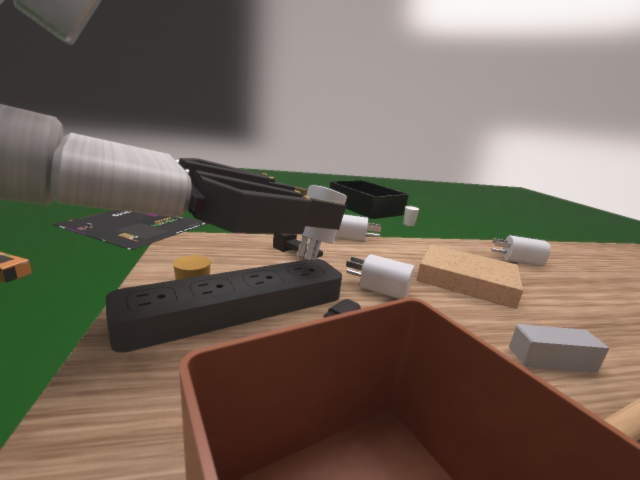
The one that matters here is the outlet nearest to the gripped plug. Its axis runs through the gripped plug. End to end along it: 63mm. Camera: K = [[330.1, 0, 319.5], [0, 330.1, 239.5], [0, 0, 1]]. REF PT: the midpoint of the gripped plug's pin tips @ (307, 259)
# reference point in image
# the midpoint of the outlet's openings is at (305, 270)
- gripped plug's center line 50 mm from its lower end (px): (323, 205)
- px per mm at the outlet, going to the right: 1.1
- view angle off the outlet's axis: 64°
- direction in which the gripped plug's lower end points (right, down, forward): [-0.28, 0.96, 0.02]
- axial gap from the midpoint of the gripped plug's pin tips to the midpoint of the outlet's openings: 11.7 mm
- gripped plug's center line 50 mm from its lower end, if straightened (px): (313, 204)
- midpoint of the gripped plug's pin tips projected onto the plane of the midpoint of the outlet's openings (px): (306, 270)

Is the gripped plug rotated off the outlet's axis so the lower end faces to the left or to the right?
left

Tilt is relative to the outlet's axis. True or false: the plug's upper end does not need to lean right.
true

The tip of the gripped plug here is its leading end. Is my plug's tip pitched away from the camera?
No.

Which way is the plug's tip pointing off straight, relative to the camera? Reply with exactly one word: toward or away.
toward
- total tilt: 22°
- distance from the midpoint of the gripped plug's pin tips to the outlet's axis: 0.9 mm
